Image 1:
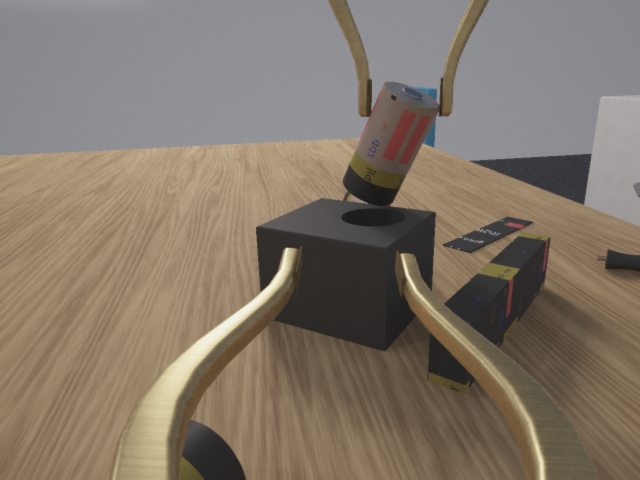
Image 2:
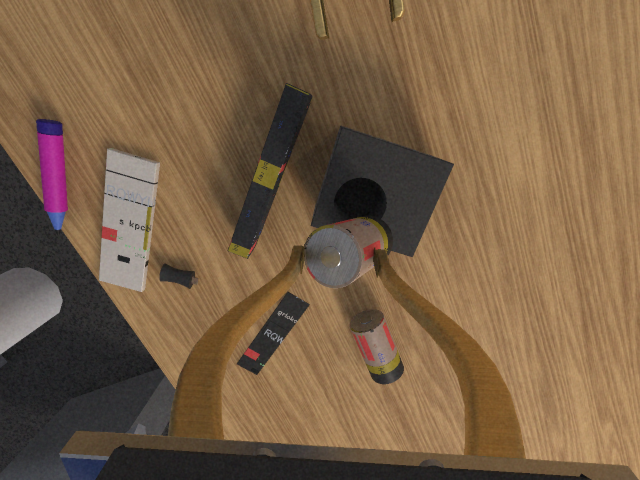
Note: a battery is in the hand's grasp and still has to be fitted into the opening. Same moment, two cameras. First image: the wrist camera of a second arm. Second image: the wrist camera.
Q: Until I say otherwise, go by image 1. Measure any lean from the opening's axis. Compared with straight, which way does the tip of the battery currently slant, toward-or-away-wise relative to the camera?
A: Away from the camera
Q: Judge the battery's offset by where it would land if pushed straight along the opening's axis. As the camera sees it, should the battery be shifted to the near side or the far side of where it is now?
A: the near side
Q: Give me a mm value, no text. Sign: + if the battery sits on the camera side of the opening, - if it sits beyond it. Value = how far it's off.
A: -22.9
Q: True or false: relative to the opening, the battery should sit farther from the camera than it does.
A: False
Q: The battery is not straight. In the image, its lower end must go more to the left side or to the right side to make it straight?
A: right
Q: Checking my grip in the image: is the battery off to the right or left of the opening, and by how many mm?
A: Left, 2.9 mm
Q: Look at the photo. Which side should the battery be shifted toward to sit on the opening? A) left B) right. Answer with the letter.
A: B
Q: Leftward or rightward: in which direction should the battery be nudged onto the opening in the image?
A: Rightward
